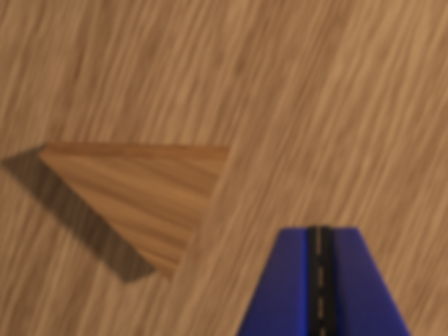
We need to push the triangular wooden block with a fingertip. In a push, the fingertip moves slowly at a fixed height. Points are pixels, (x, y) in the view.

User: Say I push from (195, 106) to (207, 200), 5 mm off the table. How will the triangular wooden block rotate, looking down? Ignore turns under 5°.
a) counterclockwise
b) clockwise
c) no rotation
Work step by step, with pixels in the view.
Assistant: In the view, it goes mostly down.
The center of mass is at (149, 192).
The push's line passes right of the center of mass.
Pushing down, right of the center of mass, turns it clockwise.
Answer: b
